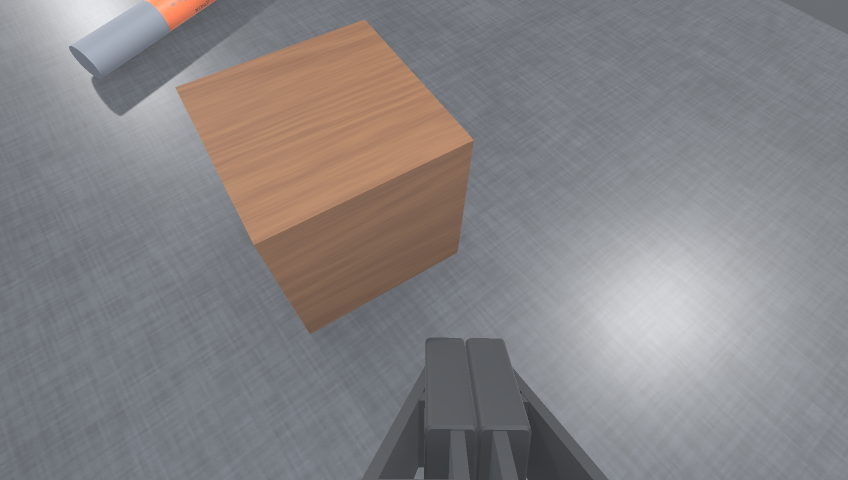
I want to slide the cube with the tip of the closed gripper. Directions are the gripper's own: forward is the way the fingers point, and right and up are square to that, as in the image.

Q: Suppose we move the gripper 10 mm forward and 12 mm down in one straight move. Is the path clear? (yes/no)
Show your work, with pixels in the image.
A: Path of the gripper's tip: (463, 371) to (458, 386)
Height above the table: 34 mm to 18 mm
Nothing is in the way.
Answer: yes

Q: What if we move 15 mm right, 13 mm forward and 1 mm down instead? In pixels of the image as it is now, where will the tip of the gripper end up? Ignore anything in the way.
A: (516, 345)

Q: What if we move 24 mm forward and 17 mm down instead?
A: (454, 371)
